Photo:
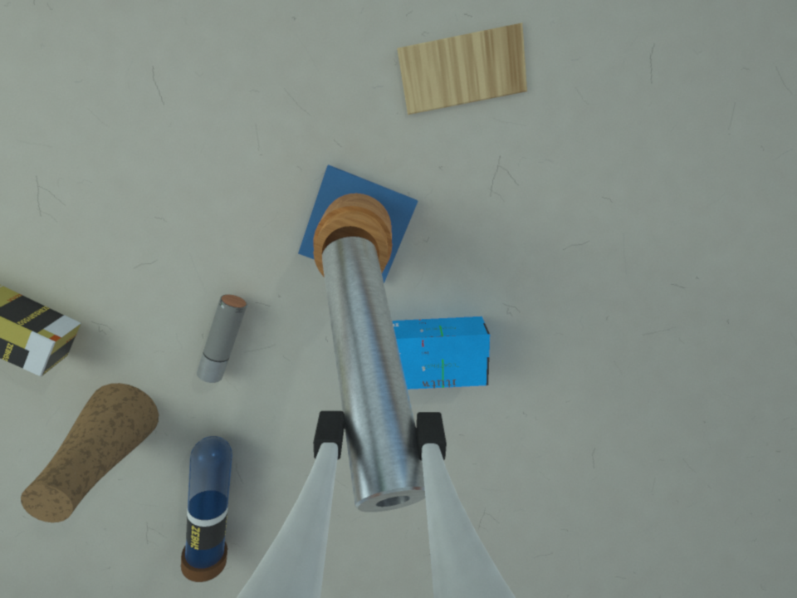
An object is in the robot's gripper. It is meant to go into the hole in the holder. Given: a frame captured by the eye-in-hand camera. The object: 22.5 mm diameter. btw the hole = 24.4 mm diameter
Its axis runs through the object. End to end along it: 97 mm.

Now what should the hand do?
Swing the object's back end 17.4° left and 28.7° closer to the camera, pivoting on its tip. Shift the object 1.2 mm farther from the camera. Then push it straight in.

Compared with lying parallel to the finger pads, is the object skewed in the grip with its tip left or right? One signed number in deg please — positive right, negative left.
-10.8
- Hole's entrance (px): (350, 254)
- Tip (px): (349, 256)
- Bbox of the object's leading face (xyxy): [322, 236, 376, 273]
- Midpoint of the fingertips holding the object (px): (380, 420)
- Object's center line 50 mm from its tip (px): (368, 362)
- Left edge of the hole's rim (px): (322, 247)
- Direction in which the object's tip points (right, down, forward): [-0.19, -0.80, 0.57]
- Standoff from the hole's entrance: 6.3 mm
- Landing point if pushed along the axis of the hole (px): (350, 251)
